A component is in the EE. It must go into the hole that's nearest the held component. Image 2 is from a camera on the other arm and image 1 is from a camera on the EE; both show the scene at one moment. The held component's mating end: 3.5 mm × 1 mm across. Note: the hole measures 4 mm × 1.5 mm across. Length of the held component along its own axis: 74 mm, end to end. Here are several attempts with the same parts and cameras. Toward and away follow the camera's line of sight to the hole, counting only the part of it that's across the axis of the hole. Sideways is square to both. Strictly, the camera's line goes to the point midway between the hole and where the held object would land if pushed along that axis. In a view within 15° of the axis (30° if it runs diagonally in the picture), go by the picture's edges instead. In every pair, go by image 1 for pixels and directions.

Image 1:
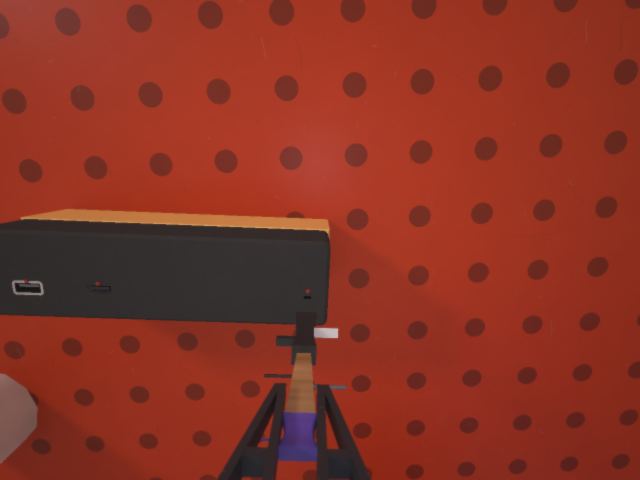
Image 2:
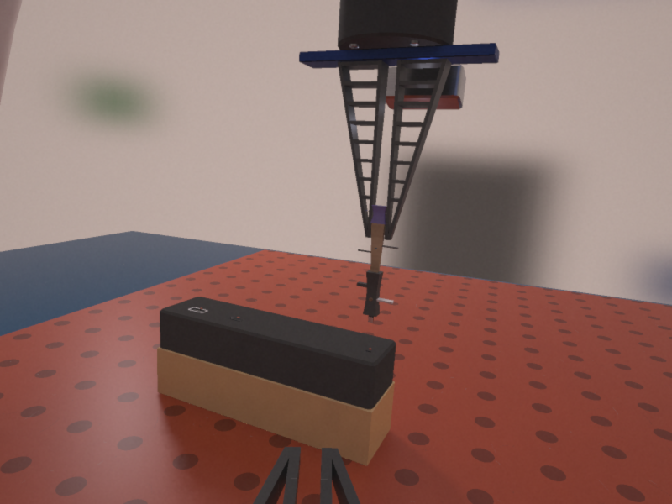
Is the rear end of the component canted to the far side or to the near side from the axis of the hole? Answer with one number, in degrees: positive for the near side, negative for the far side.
0

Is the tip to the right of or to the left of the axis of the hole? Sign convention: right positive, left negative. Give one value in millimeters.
0.0

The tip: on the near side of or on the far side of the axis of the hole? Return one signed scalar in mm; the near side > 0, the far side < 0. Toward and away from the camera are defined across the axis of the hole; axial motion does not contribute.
0.0
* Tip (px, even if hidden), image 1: (306, 314)
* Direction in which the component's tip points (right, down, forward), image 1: [-0.01, -0.22, 0.98]

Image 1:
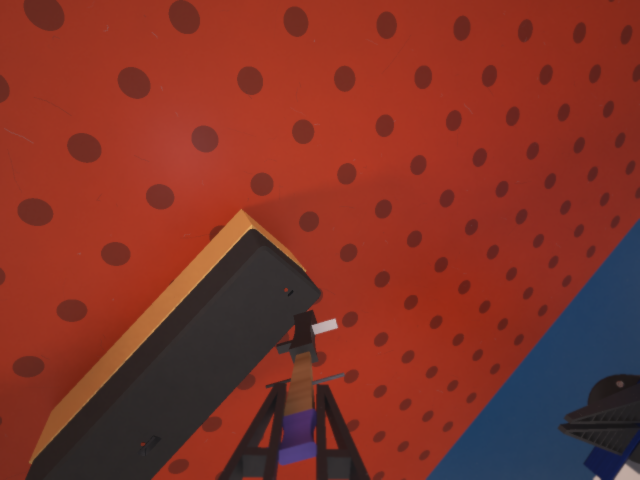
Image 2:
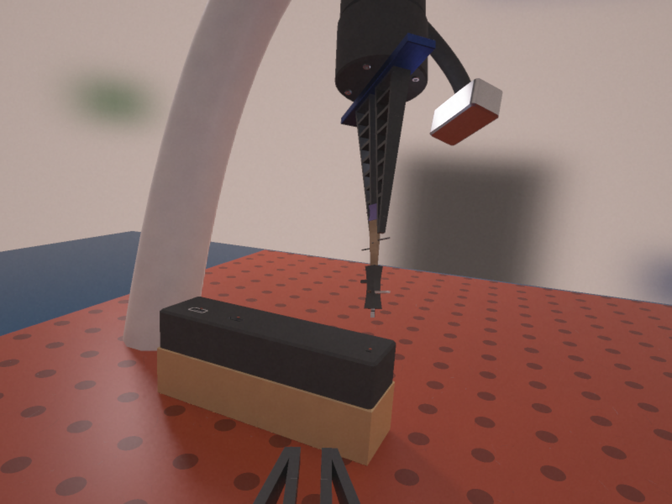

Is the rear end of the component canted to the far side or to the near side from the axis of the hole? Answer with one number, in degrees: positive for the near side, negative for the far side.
+16

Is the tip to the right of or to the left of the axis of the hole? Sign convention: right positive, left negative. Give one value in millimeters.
+0.8

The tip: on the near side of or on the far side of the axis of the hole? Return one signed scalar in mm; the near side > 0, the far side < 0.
+0.7
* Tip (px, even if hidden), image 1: (306, 314)
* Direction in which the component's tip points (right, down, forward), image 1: [-0.01, -0.22, 0.98]

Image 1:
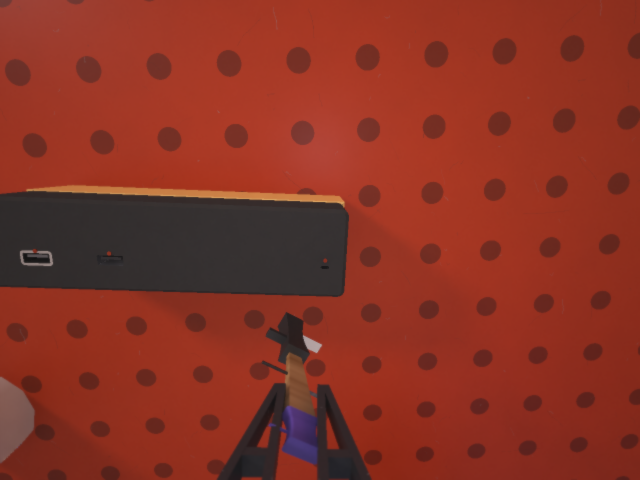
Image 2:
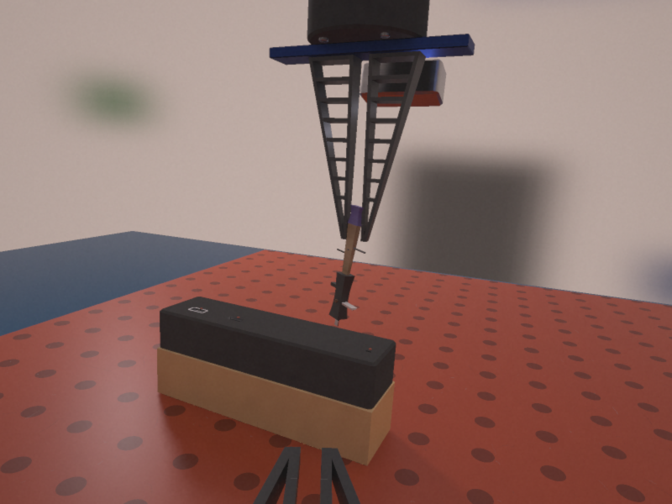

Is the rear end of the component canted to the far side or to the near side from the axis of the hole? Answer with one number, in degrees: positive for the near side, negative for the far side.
+2

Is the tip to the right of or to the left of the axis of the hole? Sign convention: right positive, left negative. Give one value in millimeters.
-16.0

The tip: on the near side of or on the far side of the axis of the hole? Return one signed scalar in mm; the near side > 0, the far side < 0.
-17.9
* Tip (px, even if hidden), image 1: (290, 318)
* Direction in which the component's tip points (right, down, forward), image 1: [-0.13, -0.19, 0.97]

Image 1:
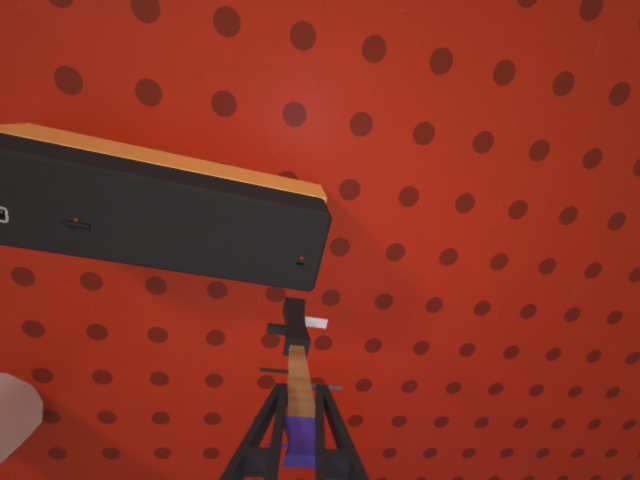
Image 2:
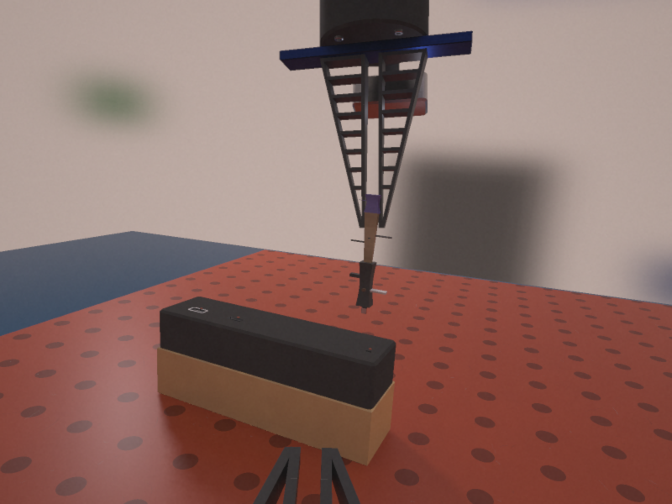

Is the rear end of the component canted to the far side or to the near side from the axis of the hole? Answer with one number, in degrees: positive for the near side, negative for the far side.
0

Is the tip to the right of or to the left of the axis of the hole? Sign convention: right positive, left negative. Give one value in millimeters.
-4.6

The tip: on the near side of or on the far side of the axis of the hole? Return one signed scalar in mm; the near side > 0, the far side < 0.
-4.2
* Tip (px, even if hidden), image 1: (293, 299)
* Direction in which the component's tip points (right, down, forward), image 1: [-0.11, -0.36, 0.93]

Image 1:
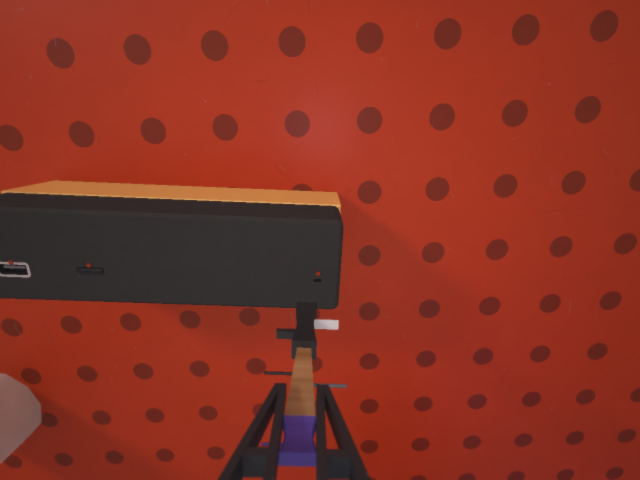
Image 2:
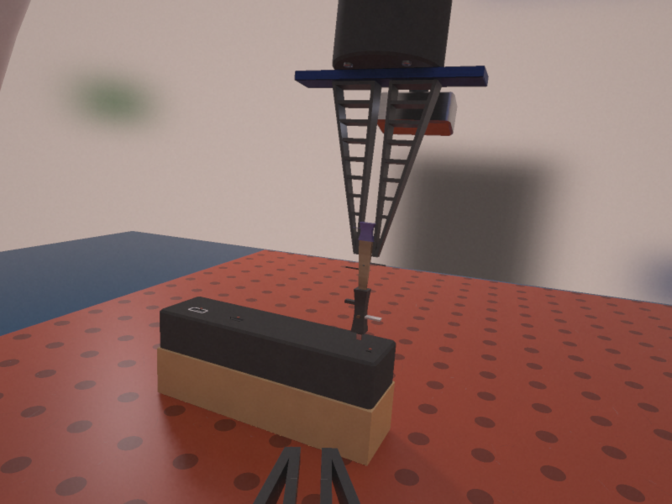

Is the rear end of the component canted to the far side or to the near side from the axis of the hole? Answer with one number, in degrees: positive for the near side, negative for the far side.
0

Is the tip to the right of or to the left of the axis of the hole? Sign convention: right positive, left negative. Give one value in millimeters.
-4.6

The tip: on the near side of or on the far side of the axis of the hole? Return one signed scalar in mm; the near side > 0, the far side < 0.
-7.1
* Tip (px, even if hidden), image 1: (306, 303)
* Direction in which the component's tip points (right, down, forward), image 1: [-0.01, -0.32, 0.95]
